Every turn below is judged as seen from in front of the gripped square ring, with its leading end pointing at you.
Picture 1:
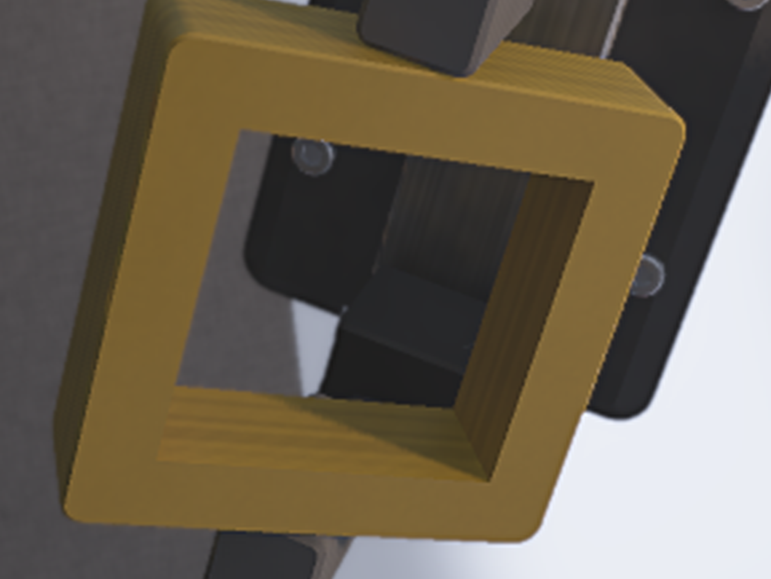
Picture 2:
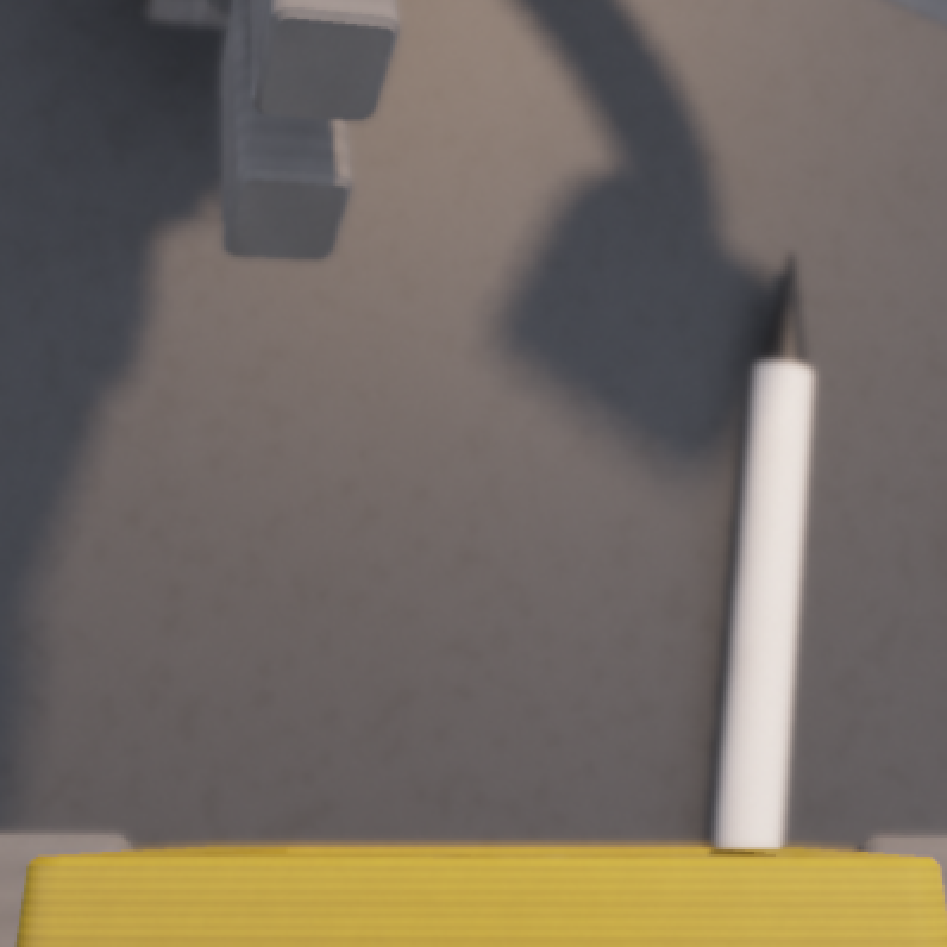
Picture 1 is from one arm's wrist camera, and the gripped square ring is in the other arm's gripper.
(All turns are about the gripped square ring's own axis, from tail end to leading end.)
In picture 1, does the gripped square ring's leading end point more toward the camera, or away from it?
toward
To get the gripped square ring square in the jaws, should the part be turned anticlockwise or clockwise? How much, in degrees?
0°
